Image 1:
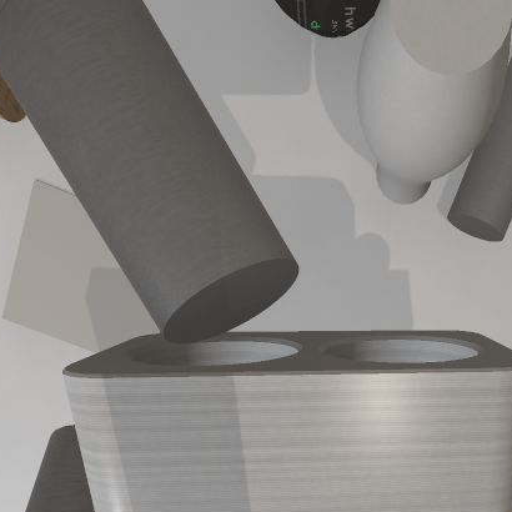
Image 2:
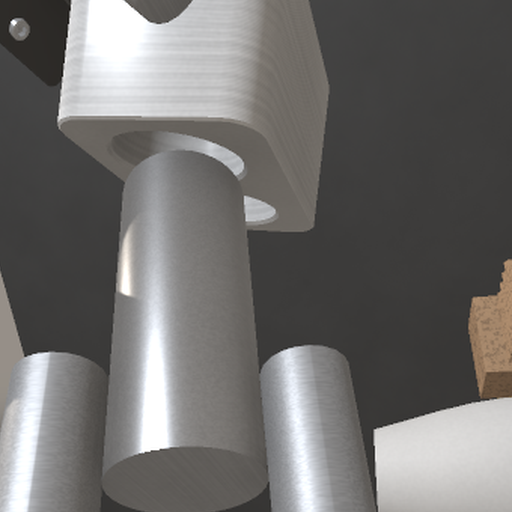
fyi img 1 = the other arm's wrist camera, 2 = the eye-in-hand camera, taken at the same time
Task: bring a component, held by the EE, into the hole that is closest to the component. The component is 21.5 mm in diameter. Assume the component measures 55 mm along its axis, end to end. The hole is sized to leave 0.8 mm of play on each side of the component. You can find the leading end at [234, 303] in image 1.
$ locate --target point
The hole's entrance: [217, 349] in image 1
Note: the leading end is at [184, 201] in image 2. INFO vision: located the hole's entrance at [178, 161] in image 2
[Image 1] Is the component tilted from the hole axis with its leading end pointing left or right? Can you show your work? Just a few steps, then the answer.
Leading end at [234, 303]
30 mm back along its center line: [118, 112]
If it were straight, that would be at [208, 45]
The difference has a component of 105.1 px left
At about 8.34 px/mm, that's 105.1 / 8.34 = 12.6 mm
Its back end leans asin(12.6 / 30) = 25° that way, so its leading end points right
So: right
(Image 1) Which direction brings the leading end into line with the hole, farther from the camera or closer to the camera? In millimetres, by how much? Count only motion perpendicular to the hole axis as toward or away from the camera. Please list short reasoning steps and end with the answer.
Image 1: leading end at [234, 303], hole at [217, 349]
Image 2: leading end at [184, 201], hole at [178, 161]
Let g be the gap along the axis, d the offset away from image 1's camera, and s the offset to the right in image 1
s ≈ 2.9 mm
In image 1 it looks 6.2 mm out along the axis: 0.99 g + 0.16 d = 6.2
In image 2 it looks 1.9 mm across the axis (right is positive): 0.82 d + 0.57 s = 1.9
Solving: g = 6.2 mm, d = 0.3 mm
So: closer, 0.3 mm
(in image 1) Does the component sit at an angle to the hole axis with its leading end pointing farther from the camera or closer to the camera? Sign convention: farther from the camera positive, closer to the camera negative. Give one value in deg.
-25
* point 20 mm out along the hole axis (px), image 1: [200, 194]
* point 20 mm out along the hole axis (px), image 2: [165, 274]
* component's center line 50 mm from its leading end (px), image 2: [186, 450]
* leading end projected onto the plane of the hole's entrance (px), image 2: [188, 167]
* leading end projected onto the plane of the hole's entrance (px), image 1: [238, 347]
